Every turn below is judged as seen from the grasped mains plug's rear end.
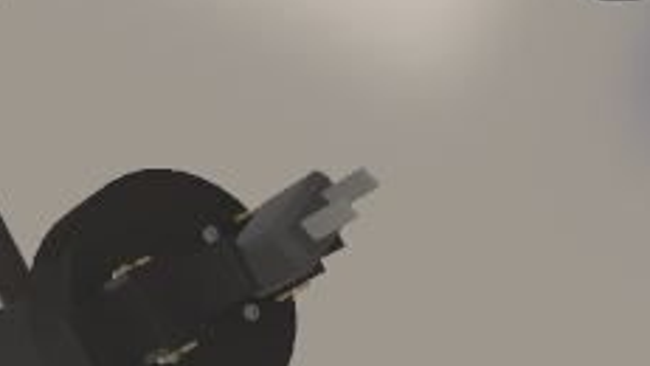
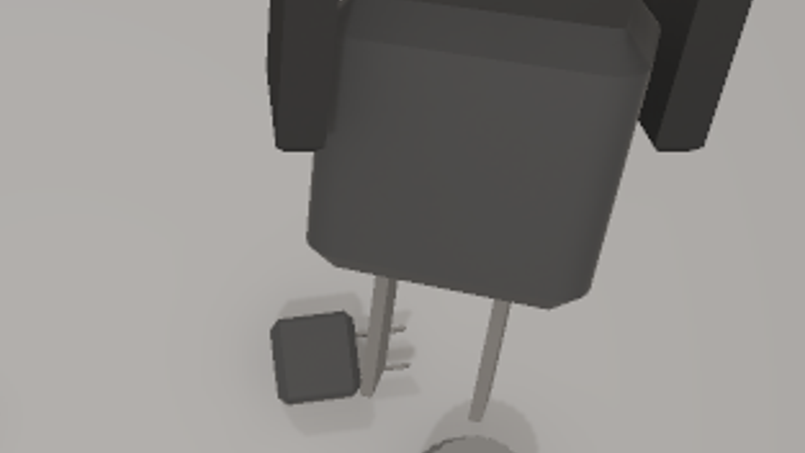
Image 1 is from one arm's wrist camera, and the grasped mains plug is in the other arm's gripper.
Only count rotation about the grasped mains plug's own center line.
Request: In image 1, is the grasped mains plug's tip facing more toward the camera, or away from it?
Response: toward
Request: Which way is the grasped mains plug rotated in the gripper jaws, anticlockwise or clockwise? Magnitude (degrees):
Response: 21° clockwise
